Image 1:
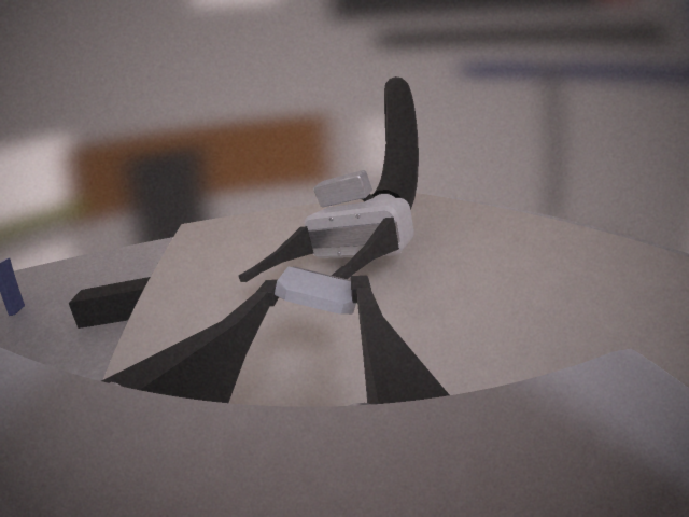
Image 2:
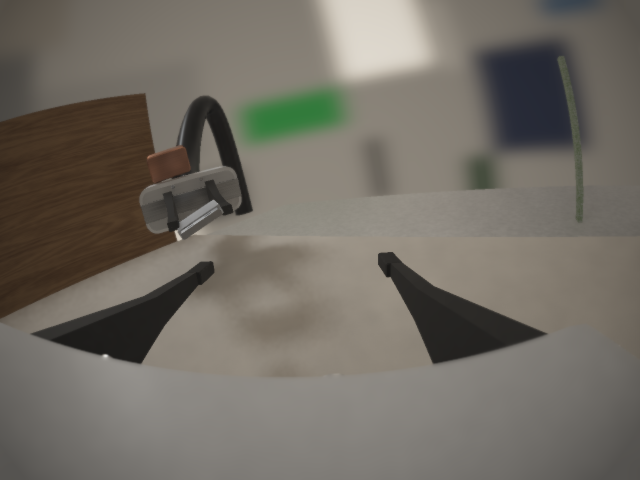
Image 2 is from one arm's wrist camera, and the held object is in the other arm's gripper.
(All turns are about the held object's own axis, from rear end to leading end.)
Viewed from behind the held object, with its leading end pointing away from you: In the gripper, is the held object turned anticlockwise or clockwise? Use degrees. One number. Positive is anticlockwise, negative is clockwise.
-17

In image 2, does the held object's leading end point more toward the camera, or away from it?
Toward
